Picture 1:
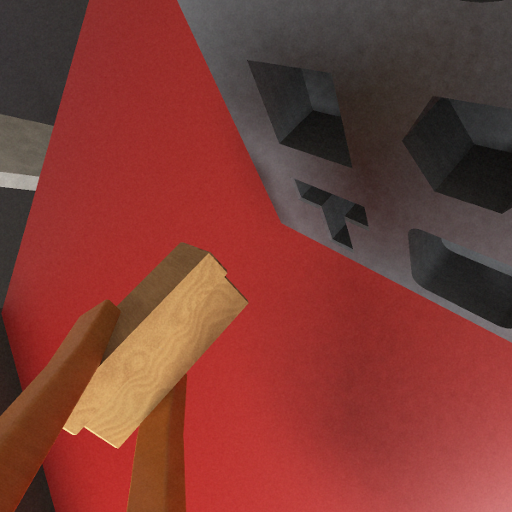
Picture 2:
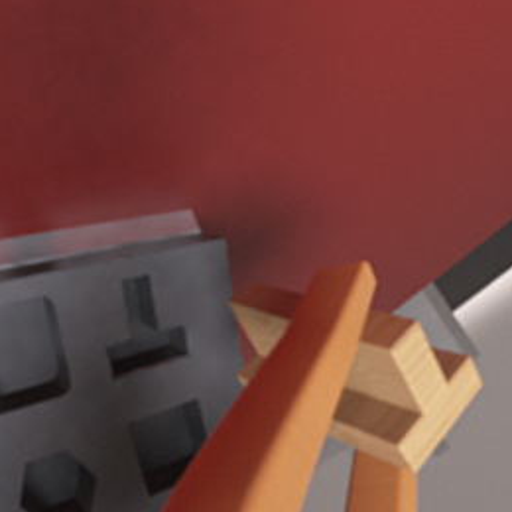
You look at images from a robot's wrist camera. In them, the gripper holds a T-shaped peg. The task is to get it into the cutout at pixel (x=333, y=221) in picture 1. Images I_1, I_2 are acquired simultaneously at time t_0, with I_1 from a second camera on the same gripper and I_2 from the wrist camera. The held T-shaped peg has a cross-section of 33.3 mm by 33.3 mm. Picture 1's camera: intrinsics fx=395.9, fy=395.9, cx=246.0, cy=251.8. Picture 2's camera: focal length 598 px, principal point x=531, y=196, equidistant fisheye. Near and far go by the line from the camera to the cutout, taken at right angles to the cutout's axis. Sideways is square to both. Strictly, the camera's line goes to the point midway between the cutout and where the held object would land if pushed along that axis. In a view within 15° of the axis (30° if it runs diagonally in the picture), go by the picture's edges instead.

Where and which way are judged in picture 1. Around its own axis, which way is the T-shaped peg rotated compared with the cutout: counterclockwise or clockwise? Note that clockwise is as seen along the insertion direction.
Counterclockwise
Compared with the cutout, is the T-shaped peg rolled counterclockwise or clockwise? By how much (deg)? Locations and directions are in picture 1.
Counterclockwise, 24 degrees
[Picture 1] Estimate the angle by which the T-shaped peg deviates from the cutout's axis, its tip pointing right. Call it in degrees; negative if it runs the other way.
-1
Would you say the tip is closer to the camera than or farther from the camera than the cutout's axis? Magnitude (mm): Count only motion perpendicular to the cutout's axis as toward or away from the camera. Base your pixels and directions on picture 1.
Farther, 15.4 mm
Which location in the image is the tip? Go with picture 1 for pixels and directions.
x=220, y=273
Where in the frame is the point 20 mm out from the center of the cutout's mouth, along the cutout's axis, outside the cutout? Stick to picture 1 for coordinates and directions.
x=302, y=256
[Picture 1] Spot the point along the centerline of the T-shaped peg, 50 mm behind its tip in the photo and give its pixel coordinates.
x=133, y=365
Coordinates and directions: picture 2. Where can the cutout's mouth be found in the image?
x=144, y=322
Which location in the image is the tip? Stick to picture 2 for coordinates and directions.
x=261, y=330
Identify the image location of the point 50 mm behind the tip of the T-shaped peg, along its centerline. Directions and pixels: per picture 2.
x=359, y=363
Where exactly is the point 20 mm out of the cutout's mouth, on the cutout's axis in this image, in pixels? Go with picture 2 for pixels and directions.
x=166, y=333
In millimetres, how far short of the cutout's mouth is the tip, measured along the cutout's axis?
45.0 mm
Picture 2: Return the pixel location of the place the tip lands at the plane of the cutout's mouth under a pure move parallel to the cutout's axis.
x=199, y=308
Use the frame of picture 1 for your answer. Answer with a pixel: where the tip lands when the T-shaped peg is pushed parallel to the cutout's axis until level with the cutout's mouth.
x=289, y=200
